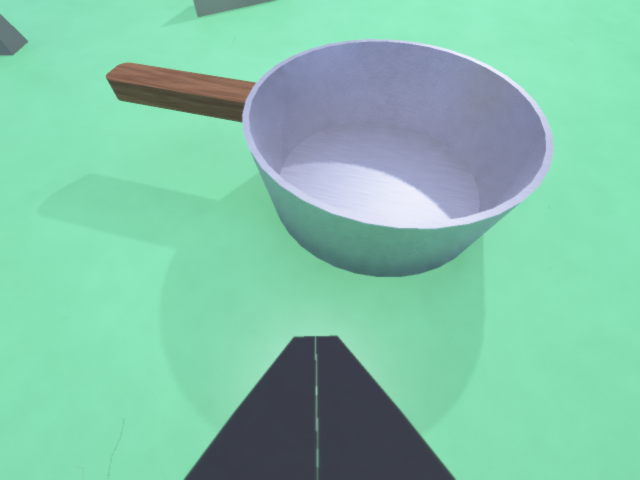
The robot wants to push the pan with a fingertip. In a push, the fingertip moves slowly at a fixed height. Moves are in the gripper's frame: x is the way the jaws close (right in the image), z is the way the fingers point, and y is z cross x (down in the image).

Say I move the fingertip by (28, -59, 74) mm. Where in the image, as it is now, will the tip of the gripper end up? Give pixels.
(368, 160)

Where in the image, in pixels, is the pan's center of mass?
(373, 161)

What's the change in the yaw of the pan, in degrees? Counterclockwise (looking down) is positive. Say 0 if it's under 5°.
0

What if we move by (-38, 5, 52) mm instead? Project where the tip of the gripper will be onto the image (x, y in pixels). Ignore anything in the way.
(237, 295)
